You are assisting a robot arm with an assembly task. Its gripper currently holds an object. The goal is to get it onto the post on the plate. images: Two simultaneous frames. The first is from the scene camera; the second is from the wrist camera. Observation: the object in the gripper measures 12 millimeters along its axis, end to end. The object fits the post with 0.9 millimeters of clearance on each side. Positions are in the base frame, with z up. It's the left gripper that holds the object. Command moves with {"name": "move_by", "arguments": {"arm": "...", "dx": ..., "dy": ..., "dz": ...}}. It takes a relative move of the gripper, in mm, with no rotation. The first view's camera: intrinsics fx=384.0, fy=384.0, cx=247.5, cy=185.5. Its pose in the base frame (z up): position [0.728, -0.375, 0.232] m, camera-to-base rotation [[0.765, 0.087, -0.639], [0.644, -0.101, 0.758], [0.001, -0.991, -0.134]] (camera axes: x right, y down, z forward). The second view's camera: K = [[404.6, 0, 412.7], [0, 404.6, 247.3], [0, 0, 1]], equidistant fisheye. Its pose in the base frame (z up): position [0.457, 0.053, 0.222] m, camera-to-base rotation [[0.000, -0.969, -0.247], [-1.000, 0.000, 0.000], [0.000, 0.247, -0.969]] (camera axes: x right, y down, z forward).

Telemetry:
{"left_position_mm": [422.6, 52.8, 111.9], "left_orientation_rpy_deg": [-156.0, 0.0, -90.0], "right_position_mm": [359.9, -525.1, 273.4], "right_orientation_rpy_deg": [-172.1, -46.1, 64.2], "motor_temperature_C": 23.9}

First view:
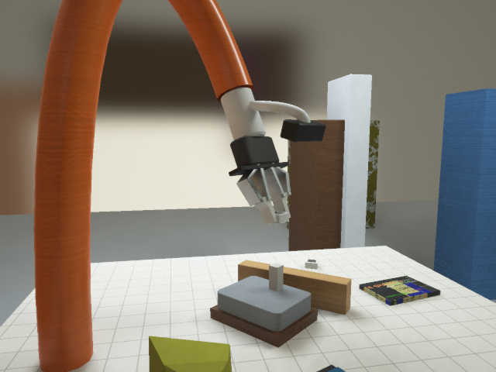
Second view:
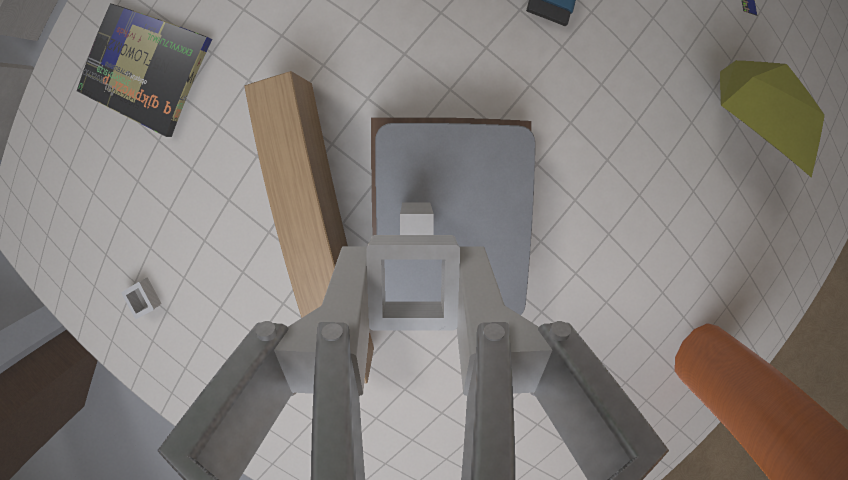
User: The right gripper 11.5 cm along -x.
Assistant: {"name": "move_by", "arguments": {"arm": "right", "dx": -115.0, "dy": 0.0, "dz": 0.0}}
